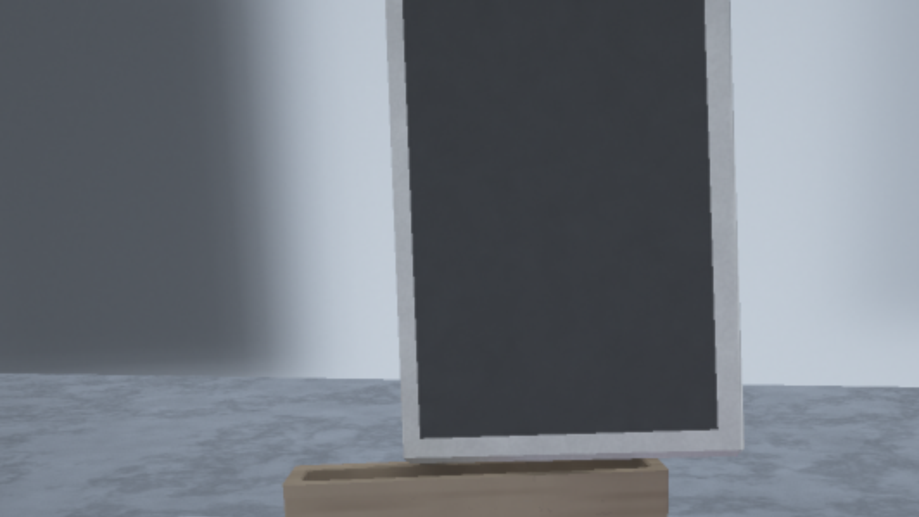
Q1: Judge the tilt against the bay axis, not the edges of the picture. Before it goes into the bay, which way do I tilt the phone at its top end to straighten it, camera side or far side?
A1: Camera side
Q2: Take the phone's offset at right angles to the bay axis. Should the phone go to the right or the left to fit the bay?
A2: It should go to the left.
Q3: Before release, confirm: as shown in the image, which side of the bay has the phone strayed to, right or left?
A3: Right
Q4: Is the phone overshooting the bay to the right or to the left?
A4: right
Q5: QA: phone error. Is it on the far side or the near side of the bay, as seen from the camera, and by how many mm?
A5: Near side, 6.0 mm
